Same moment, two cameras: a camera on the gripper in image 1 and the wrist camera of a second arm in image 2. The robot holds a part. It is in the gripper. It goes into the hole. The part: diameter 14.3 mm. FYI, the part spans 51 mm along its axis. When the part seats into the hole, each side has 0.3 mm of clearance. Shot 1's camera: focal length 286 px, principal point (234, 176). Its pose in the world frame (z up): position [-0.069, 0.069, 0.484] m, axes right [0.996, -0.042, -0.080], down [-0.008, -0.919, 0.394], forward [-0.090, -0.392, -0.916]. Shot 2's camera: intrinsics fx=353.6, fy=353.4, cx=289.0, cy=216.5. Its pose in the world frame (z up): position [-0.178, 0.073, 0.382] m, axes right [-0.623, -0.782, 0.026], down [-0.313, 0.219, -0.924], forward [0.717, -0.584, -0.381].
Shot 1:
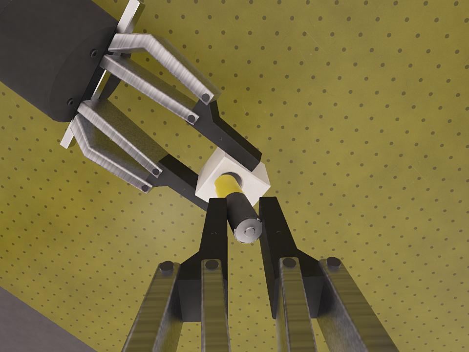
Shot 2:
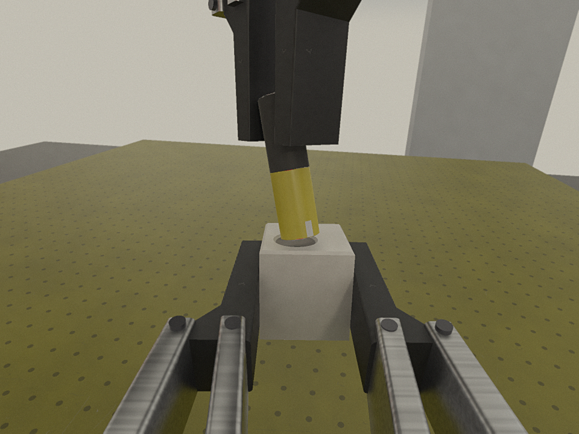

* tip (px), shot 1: (225, 185)
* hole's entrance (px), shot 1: (230, 183)
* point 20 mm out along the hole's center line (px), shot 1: (230, 200)
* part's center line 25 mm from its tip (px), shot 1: (235, 204)
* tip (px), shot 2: (300, 236)
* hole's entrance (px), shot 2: (295, 239)
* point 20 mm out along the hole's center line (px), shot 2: (296, 186)
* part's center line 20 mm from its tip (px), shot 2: (291, 181)
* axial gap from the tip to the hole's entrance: 2.2 mm
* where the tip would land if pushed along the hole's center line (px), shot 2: (300, 241)
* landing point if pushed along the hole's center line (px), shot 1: (225, 183)
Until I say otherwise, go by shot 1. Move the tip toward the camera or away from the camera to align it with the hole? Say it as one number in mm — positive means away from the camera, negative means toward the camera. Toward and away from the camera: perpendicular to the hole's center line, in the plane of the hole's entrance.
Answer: 0.2
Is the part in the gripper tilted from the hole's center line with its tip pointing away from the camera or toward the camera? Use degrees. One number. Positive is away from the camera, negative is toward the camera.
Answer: 3
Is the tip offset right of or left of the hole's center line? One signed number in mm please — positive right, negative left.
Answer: -3.0
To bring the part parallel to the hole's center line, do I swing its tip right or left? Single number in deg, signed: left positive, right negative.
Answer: -13
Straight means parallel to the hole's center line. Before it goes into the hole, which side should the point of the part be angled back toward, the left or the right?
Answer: It should be angled back toward the right.
